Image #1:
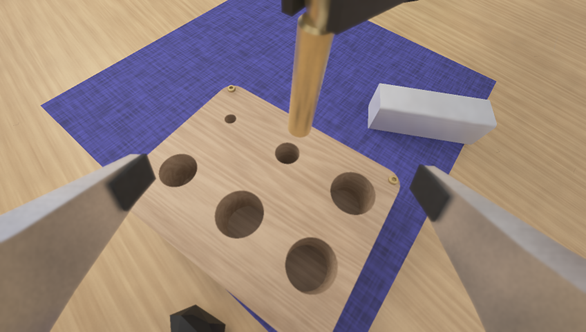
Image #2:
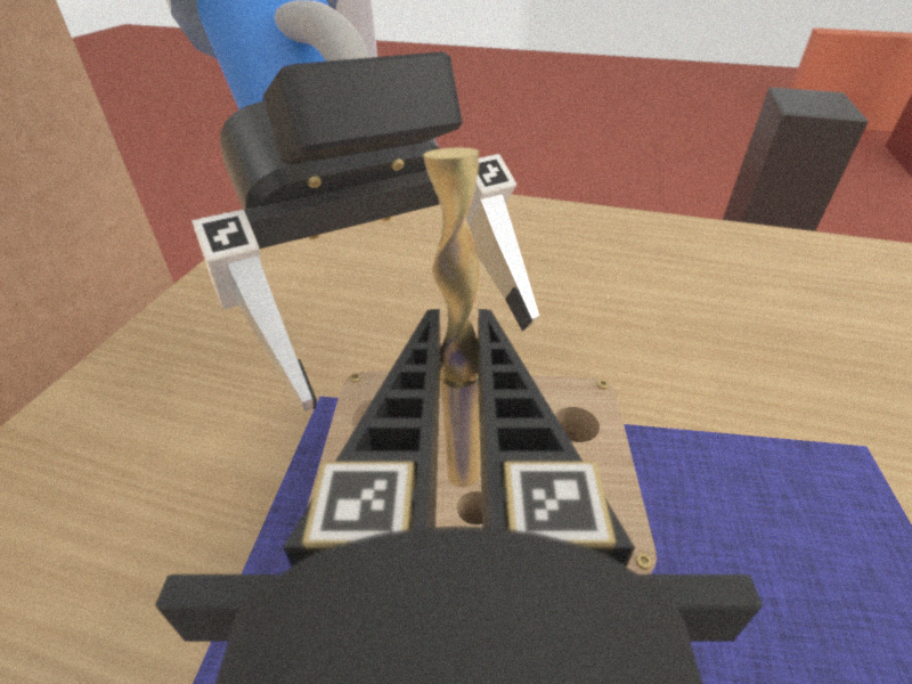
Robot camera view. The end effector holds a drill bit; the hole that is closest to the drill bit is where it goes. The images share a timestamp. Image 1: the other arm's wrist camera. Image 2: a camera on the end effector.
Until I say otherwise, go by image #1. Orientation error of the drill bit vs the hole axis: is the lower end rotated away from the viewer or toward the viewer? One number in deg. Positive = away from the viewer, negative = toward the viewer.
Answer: -1
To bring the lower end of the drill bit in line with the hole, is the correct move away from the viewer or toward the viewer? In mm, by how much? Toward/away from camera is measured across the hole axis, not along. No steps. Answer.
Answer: away, 0.1 mm
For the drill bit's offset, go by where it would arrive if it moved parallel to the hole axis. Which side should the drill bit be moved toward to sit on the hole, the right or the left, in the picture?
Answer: left
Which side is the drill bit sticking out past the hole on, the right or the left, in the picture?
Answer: right
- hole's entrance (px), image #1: [287, 153]
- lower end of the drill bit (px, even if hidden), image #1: [299, 129]
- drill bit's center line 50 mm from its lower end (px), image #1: [315, 30]
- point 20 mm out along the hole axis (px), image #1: [287, 133]
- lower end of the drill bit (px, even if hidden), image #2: [463, 475]
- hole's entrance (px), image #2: [475, 507]
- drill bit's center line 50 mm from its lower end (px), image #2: [459, 378]
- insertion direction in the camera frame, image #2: [0.00, 0.76, 0.65]
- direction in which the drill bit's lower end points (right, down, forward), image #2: [0.03, 0.74, 0.68]
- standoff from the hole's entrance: 24.8 mm
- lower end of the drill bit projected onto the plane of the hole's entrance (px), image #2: [463, 513]
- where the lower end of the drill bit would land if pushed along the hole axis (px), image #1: [296, 153]
